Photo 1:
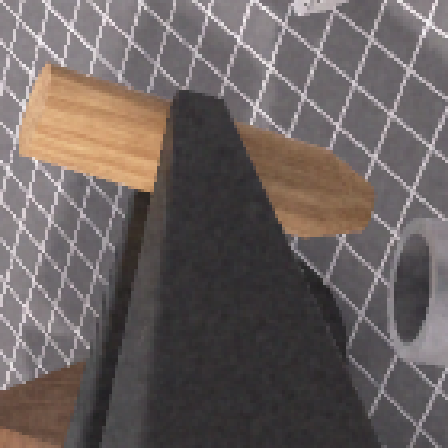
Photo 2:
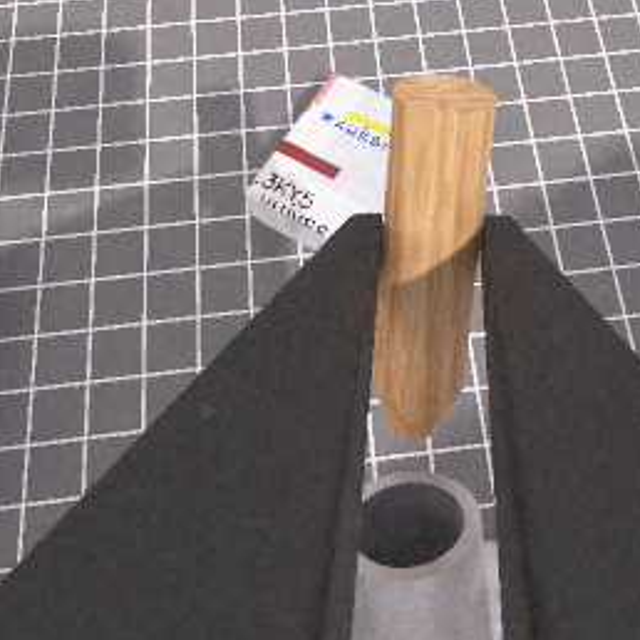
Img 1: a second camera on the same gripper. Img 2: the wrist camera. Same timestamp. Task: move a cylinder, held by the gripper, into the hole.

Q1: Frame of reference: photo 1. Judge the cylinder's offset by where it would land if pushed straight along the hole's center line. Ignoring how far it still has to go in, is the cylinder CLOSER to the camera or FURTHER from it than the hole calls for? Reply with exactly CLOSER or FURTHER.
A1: FURTHER
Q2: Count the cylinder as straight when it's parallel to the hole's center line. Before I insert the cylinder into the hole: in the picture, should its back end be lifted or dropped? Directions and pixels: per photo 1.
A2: Dropped
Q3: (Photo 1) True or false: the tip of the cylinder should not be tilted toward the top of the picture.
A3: False
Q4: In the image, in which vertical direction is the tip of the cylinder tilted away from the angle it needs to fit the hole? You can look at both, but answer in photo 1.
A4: Down
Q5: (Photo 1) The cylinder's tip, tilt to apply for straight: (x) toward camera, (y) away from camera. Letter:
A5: x
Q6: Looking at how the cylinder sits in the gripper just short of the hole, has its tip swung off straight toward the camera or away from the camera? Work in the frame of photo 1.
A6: Its tip has swung 7° away from the camera.
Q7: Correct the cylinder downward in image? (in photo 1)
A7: Yes
